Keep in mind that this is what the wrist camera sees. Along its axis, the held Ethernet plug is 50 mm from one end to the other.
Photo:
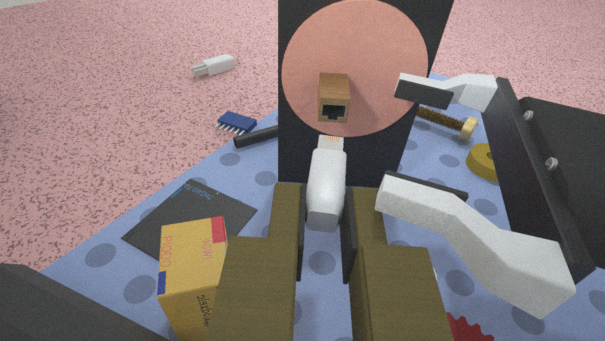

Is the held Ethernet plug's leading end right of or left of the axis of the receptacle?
Left
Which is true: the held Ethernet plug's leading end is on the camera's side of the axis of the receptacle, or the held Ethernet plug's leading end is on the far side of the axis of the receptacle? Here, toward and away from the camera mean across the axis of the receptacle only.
Far side
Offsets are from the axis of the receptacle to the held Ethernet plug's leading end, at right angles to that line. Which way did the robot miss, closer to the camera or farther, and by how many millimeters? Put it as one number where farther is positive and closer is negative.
+3.6 mm
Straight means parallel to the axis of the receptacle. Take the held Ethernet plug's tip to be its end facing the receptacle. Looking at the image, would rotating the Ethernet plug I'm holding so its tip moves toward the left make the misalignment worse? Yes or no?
No
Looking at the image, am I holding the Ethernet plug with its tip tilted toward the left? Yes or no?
No
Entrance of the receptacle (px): (333, 110)
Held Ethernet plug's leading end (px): (330, 141)
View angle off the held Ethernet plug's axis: 37.3°
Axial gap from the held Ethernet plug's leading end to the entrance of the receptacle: 21.5 mm
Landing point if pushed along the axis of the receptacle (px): (329, 116)
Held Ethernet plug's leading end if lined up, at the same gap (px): (335, 134)
